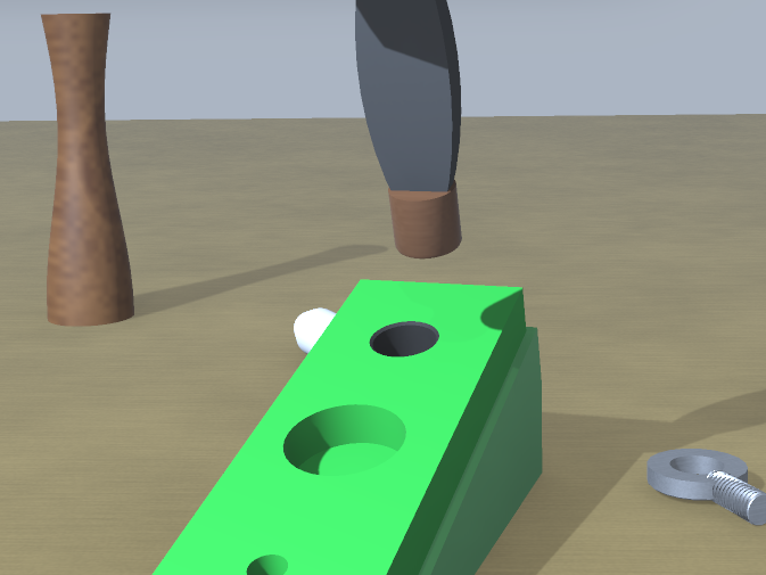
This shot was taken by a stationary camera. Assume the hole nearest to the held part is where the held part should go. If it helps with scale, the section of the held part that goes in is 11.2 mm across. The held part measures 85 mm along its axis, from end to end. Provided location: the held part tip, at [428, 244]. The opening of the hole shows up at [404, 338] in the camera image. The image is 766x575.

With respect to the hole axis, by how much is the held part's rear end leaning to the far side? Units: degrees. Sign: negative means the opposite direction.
0
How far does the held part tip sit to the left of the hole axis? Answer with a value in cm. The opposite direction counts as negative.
-0.6
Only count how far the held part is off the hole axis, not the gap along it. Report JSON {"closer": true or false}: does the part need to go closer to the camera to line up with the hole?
{"closer": false}
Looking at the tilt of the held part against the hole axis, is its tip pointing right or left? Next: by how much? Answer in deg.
0°
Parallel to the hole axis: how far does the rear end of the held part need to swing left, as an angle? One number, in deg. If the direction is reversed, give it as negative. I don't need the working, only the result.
0
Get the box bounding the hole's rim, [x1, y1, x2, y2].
[372, 322, 436, 355]
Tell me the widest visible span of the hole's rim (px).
64
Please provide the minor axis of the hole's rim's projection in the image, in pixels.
32
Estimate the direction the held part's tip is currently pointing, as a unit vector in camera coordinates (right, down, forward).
[0.10, 0.91, 0.40]
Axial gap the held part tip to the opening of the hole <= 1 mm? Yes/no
no
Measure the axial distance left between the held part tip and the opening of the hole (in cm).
2.1
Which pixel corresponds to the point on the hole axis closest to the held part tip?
[391, 233]
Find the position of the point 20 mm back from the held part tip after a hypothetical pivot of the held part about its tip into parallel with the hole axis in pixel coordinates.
[416, 132]
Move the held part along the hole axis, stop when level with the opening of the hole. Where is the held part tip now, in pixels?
[440, 351]
